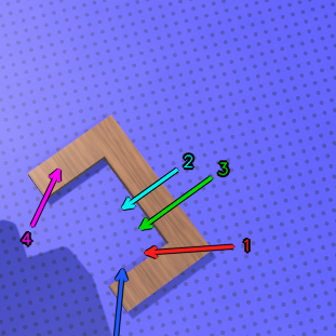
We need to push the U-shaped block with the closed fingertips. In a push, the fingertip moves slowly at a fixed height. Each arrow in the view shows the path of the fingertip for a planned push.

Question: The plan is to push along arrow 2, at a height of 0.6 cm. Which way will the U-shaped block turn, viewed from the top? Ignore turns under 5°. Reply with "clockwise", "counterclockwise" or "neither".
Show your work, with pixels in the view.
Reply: The push goes from [176, 170] to [123, 207].
In the view, it goes mostly left.
The center of mass is at [128, 205].
The push's line passes through the center of mass.
Pushing left, through the center of mass, slides it with almost no turn.
Answer: neither
